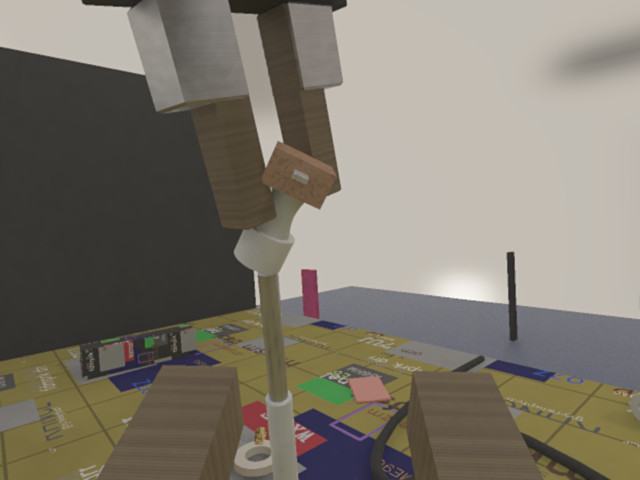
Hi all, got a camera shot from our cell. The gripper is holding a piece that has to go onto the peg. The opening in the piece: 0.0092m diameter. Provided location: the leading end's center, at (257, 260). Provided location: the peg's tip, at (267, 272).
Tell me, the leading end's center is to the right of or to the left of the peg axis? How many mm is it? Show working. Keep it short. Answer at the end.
Leading end at (257, 260), peg at (267, 272)
Gap along the axis ≈ 5.2 mm
Pushed straight on, it lands at (258, 272)
Its miss has a component of 9.4 px to the left
Scale that way ≈ 2.49 px/mm
Offset = 9.4 / 2.49 = 3.8 mm
Answer: Left, 3.8 mm
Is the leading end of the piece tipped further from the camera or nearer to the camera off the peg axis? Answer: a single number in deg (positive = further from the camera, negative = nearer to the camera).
6
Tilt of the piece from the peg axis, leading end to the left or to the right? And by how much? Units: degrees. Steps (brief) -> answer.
Leading end at (257, 260)
30 mm back along its center line: (288, 194)
If it were straight, that would be at (250, 186)
The difference has a component of 37.1 px to the right
At about 2.66 px/mm, that's 37.1 / 2.66 = 13.9 mm
Its tail end leans asin(13.9 / 30) = 28° that way, so its leading end points to the left
Answer: Left, 28°
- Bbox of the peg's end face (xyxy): [257, 268, 278, 276]
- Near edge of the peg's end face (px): (268, 276)
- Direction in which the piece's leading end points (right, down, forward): [-0.44, 0.85, 0.29]
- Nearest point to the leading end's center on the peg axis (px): (266, 260)
